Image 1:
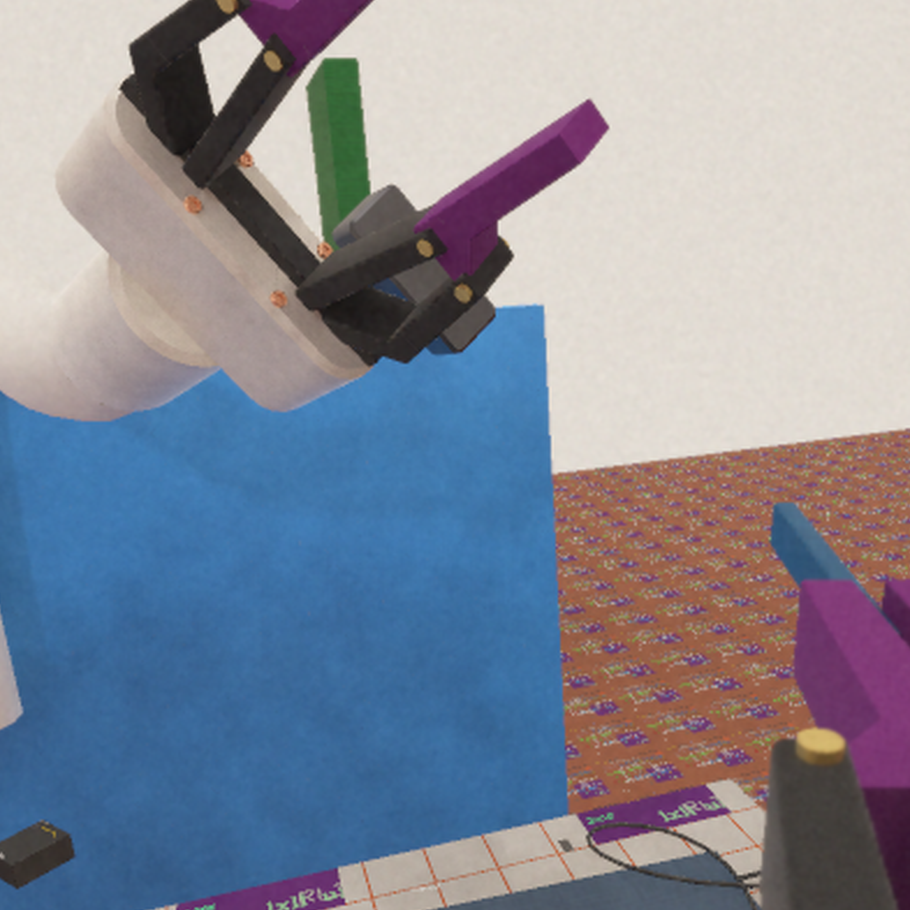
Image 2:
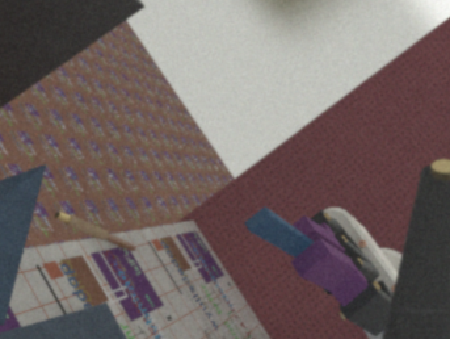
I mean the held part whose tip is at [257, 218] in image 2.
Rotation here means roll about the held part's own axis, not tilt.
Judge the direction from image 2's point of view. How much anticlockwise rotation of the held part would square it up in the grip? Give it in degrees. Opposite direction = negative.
0.0
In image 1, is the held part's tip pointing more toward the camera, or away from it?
Away
